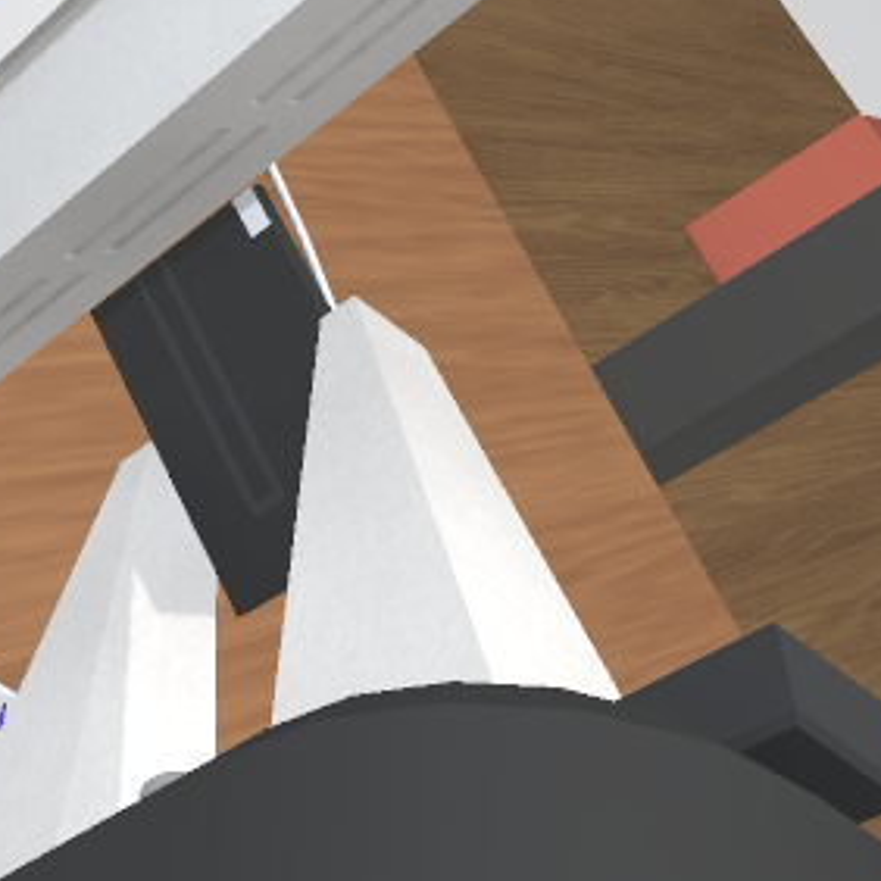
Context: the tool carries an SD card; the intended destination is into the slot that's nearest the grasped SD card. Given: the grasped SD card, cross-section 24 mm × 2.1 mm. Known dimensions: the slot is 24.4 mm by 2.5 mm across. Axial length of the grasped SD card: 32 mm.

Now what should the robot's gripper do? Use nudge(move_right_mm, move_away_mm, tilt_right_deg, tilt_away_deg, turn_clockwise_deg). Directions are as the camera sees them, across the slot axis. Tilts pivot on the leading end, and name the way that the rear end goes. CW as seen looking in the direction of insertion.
nudge(0.1, 0.1, 0, 0, 0)
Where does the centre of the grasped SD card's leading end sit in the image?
(173, 248)
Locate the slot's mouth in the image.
(146, 194)
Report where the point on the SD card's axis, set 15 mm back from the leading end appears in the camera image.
(245, 388)
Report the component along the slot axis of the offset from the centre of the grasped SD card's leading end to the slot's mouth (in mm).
6.2
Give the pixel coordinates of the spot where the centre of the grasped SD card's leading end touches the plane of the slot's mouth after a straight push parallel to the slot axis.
(145, 195)
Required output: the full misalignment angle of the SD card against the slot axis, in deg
0
